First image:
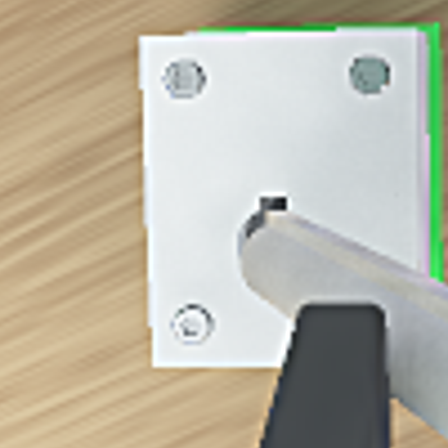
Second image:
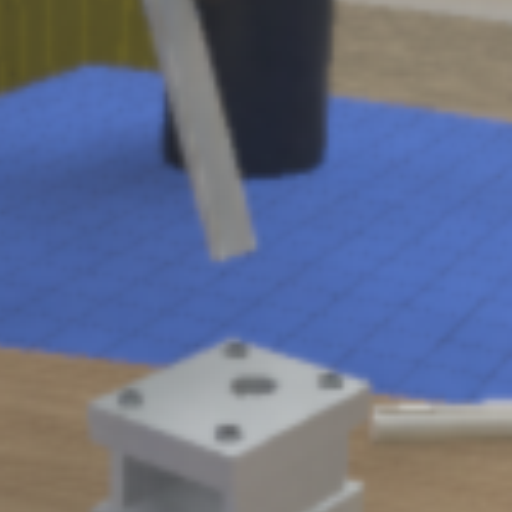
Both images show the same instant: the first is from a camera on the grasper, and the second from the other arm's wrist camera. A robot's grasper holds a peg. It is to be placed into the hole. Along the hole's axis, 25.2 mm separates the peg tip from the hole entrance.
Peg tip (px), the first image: (277,261)
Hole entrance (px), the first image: (273,245)
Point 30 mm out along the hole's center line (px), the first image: (233,284)
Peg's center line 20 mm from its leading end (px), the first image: (328,292)
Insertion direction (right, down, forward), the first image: [0.01, -0.24, 0.97]
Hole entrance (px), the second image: (254,385)
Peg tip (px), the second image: (235,254)
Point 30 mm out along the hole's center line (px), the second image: (259,231)
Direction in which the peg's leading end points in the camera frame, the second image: [0.24, 0.93, 0.27]
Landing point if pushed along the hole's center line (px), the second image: (232,382)
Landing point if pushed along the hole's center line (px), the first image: (305,231)
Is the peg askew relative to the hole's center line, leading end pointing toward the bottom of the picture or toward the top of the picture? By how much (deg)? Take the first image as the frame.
1 degree up
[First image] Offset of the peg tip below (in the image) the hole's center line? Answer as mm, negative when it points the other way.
-2
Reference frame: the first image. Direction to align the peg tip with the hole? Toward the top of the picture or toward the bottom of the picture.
Down
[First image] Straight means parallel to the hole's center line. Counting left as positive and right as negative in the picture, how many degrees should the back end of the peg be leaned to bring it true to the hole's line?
21°
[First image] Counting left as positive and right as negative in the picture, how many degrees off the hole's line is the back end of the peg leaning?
-21°
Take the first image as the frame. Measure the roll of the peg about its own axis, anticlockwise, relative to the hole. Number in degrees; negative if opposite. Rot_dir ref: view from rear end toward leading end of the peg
0
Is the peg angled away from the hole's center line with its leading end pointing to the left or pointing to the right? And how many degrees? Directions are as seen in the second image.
16 degrees right
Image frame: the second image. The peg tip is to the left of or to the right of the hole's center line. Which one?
Left
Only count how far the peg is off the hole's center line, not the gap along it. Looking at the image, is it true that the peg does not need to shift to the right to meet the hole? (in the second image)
No
